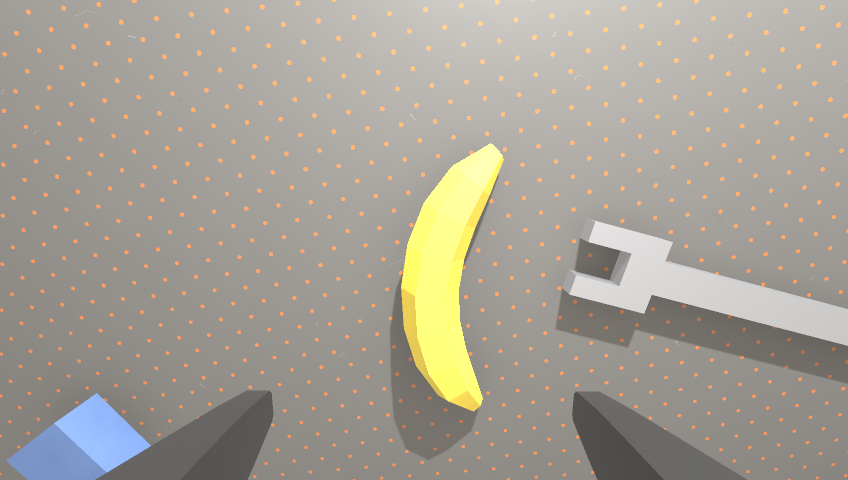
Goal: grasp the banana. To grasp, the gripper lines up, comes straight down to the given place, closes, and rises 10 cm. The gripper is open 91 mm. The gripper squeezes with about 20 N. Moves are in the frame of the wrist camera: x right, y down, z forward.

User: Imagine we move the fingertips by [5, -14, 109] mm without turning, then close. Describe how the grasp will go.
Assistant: It's held firmly, and lifts cleanly.

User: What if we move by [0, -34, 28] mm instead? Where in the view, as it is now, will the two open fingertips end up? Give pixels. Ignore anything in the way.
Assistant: [301, 280] and [544, 281]

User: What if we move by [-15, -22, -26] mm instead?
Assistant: [166, 354] and [551, 355]

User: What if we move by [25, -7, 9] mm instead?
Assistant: [359, 369] and [638, 370]
